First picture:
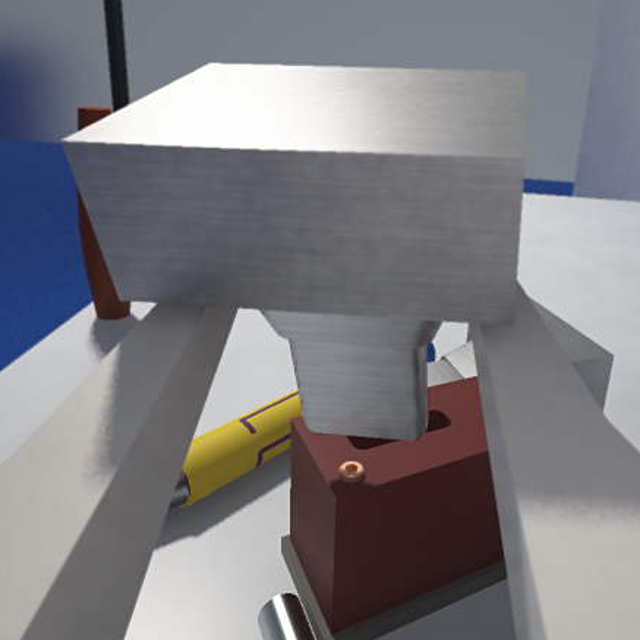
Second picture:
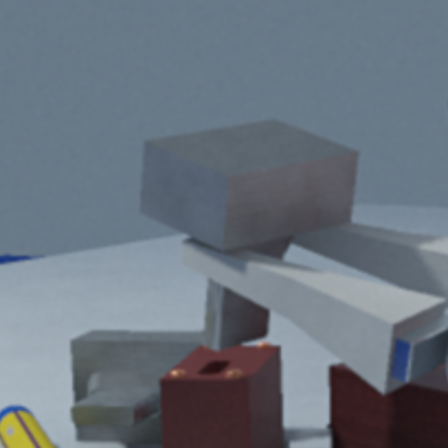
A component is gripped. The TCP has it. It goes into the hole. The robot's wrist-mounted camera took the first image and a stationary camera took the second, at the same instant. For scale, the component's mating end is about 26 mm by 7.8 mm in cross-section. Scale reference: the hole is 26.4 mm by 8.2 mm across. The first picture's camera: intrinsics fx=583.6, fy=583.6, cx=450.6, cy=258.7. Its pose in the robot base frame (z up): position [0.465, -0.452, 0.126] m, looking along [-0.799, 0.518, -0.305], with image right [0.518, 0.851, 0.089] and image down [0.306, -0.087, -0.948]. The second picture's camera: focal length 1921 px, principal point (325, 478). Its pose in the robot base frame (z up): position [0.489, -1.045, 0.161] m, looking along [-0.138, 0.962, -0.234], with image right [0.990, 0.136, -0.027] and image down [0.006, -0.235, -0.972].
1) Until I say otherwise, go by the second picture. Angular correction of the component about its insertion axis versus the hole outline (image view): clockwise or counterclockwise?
counterclockwise
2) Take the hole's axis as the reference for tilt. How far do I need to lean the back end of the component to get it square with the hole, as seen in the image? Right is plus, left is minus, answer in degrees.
-7°
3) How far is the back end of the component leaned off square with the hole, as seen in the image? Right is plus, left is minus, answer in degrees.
7°
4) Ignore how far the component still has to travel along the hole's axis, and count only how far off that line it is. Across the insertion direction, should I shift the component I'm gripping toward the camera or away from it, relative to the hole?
I should shift it away from the camera.
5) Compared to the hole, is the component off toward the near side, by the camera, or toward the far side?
Toward the near side, 16 mm.
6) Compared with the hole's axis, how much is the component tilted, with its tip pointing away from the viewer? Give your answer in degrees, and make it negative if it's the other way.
13
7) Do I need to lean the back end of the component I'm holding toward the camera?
No.
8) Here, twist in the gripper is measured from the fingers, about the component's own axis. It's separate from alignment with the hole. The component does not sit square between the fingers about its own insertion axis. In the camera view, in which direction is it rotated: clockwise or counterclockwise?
Clockwise
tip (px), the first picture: (367, 423)
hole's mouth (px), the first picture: (400, 428)
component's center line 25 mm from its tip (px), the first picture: (357, 330)
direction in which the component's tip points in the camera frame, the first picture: [0.00, 0.85, 0.52]
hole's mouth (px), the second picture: (214, 367)
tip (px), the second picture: (235, 340)
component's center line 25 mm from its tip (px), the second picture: (241, 272)
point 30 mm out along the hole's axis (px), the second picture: (211, 282)
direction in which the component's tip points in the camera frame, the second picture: [-0.10, 0.89, 0.44]
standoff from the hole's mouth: 12 mm
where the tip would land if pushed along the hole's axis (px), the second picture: (236, 374)
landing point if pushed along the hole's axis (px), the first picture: (364, 469)
